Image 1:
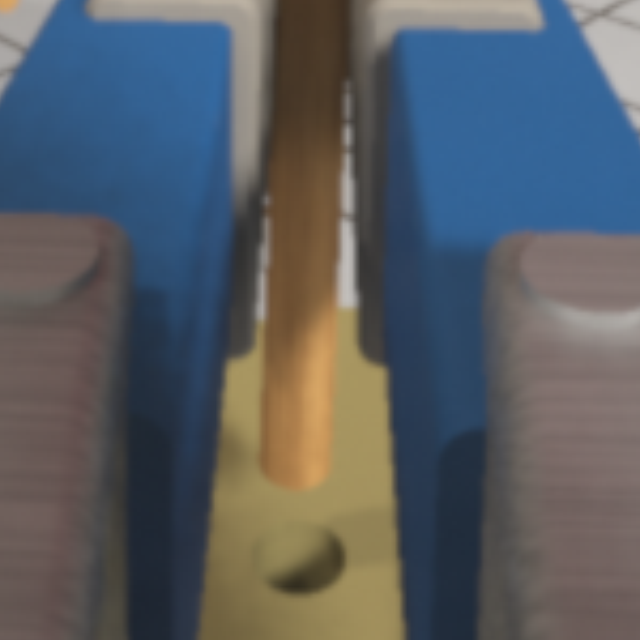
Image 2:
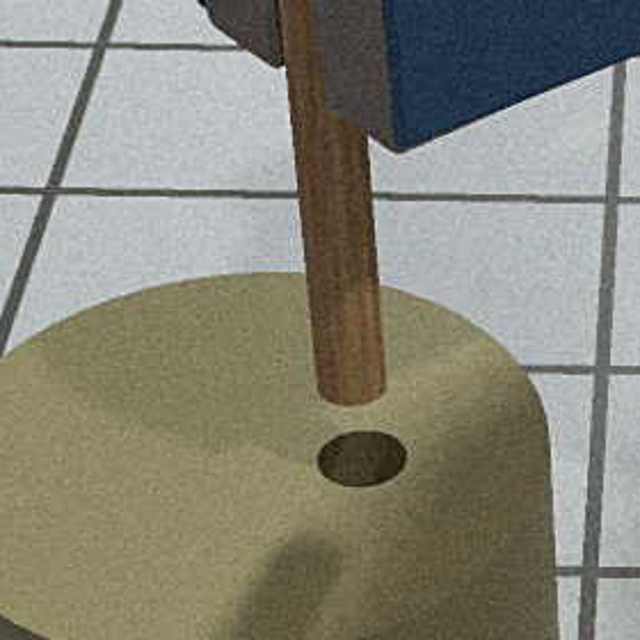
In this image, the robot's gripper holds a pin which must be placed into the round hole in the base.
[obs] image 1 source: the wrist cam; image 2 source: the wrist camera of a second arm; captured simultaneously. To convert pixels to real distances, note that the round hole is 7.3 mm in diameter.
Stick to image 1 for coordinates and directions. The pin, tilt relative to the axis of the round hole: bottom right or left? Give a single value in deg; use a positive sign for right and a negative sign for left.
-1
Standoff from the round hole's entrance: 0.78 cm
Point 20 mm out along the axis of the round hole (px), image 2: [338, 253]
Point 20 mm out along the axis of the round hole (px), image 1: [303, 321]
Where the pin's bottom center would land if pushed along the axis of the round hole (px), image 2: [361, 463]
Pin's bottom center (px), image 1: [294, 462]
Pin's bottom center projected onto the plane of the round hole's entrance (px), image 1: [293, 552]
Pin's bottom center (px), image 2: [352, 386]
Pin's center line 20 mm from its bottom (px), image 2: [332, 162]
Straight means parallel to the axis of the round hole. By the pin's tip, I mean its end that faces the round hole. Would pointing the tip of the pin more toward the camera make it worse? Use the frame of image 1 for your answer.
No
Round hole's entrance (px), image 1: [298, 556]
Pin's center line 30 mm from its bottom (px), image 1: [309, 102]
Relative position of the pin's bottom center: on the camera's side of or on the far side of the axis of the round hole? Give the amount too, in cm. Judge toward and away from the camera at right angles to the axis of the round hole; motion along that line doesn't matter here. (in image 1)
Far side, 0.04 cm
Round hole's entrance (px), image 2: [362, 458]
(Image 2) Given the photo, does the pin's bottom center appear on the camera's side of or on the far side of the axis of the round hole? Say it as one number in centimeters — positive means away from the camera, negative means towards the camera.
-0.06
